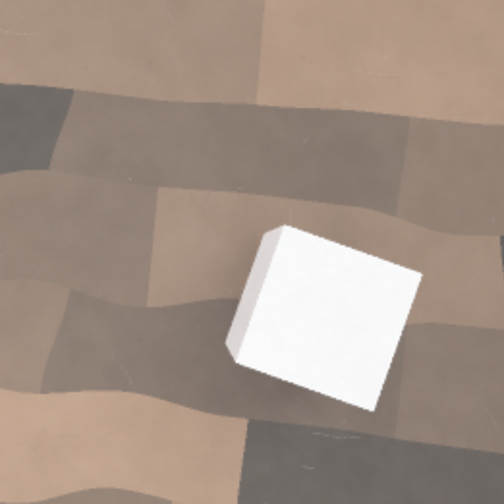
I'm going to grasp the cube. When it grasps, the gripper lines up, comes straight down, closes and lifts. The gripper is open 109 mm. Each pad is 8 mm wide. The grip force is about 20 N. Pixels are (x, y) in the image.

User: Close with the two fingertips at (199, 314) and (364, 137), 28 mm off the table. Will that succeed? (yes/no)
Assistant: no
